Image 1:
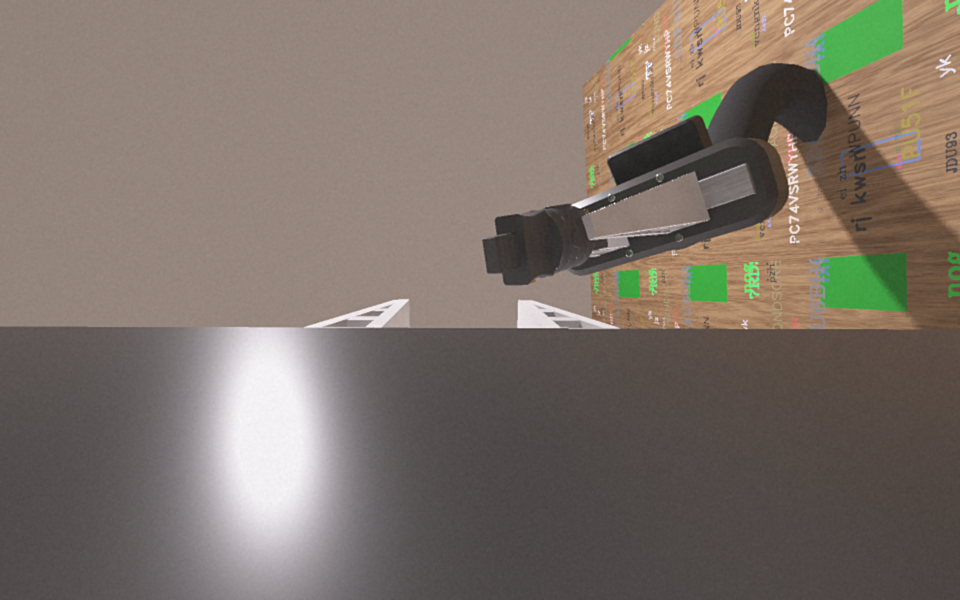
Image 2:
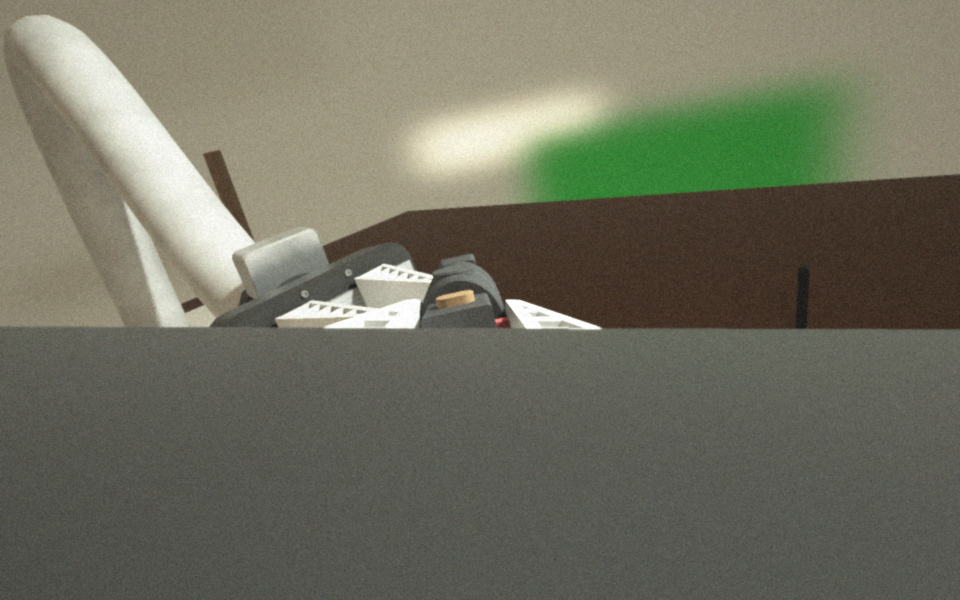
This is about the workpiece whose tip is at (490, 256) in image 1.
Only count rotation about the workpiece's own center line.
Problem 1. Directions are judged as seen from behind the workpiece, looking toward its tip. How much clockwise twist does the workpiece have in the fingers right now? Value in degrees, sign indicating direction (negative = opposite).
-13
